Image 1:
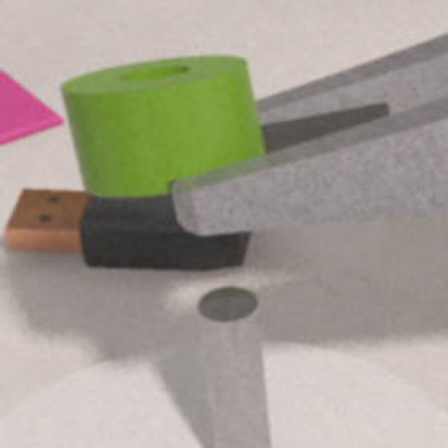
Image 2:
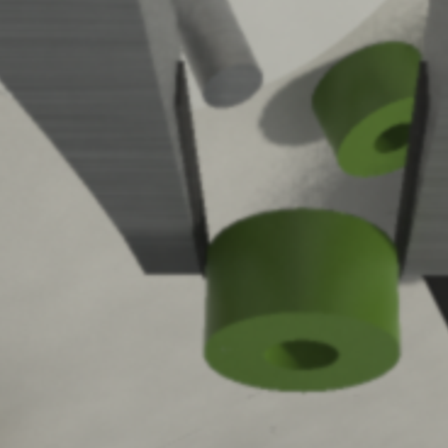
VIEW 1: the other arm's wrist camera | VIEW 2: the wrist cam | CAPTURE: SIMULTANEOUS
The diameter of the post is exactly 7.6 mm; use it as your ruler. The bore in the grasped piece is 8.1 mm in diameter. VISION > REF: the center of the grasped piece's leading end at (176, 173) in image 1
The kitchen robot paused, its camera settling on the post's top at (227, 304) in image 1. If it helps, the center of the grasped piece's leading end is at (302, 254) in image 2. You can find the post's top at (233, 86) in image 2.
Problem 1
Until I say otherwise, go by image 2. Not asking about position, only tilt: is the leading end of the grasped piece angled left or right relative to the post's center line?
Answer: right
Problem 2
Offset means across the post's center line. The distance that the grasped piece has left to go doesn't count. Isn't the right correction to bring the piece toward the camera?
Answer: Yes
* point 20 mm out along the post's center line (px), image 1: (213, 177)
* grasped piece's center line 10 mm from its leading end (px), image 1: (159, 93)
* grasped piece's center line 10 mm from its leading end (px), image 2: (302, 335)
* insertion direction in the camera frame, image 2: [-0.37, -0.83, 0.41]
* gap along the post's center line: 0.0216 m
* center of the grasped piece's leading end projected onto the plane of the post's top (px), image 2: (236, 108)
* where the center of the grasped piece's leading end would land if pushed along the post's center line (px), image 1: (194, 312)
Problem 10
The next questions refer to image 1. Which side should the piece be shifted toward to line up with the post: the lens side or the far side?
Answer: the far side
